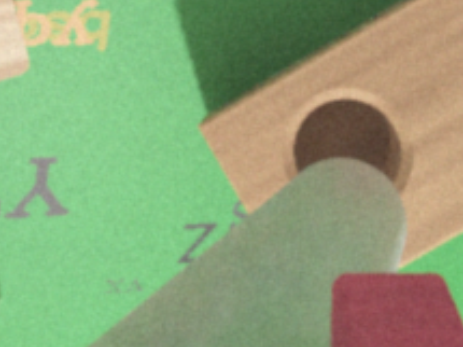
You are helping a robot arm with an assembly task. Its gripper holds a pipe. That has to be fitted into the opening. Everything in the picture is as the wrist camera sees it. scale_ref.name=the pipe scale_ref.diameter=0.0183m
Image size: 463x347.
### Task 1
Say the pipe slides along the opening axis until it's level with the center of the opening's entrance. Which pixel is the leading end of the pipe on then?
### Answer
(332, 189)
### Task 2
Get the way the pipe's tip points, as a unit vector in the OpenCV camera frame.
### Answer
[0.25, 0.11, 0.96]
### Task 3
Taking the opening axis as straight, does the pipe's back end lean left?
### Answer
yes
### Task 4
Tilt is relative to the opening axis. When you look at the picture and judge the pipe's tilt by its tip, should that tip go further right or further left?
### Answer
The tip should go further left.
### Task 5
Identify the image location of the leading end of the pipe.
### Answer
(342, 221)
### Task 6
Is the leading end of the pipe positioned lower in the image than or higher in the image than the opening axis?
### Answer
lower
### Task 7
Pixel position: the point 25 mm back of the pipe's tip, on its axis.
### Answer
(324, 250)
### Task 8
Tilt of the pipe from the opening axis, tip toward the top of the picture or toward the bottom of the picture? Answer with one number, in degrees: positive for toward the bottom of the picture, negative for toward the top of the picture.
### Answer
1
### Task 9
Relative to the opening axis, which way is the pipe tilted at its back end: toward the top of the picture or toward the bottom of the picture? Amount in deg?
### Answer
1° up
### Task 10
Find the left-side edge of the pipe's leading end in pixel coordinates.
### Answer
(280, 219)
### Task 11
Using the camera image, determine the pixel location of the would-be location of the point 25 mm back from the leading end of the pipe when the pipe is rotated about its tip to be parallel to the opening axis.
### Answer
(352, 253)
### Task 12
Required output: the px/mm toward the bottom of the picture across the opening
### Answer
5.8
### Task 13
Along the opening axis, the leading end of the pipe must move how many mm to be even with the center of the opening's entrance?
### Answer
Unclear from nearly end-on: about 18 to 41 mm. A look from the side would settle it.
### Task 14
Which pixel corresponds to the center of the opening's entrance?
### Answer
(347, 153)
